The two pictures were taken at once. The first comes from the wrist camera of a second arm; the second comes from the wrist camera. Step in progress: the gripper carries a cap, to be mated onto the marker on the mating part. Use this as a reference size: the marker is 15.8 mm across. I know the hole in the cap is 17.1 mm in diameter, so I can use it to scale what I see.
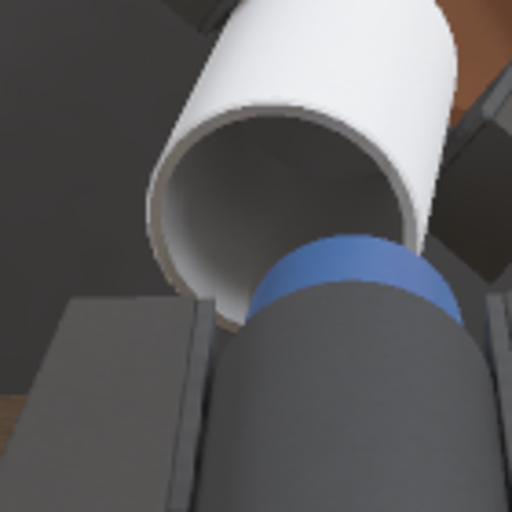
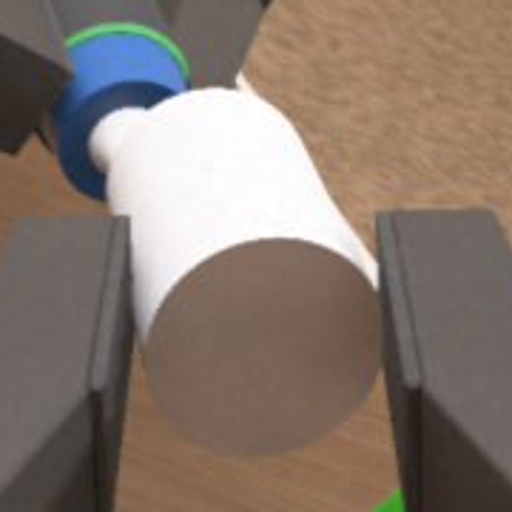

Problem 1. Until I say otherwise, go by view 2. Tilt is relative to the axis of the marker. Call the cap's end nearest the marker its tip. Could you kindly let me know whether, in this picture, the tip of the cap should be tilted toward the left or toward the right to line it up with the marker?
The tip should be tilted toward the left.

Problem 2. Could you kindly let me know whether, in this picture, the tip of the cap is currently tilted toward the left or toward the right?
The tip is tilted toward the right.

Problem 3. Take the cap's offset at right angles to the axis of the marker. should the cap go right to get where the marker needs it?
no

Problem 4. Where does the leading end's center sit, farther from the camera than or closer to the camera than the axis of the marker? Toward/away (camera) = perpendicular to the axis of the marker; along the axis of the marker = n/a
farther

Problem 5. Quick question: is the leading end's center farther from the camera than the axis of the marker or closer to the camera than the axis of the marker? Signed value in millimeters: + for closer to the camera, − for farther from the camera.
-2

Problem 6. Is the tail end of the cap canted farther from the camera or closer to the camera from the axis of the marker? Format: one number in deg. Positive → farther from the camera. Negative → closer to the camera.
-7

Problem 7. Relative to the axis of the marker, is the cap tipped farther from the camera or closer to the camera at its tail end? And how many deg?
7° closer
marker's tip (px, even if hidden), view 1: [354, 291]
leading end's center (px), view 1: [282, 227]
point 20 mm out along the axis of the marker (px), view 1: [355, 166]
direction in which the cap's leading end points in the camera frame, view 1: [-0.16, 0.32, -0.93]
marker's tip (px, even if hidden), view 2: [139, 173]
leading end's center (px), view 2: [207, 181]
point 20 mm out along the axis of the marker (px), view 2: [189, 302]
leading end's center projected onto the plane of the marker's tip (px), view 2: [200, 166]
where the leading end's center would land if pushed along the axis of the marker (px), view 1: [280, 245]

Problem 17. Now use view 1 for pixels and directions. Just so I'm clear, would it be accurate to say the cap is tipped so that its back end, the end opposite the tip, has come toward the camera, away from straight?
Yes

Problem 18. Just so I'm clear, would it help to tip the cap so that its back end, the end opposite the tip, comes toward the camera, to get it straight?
No
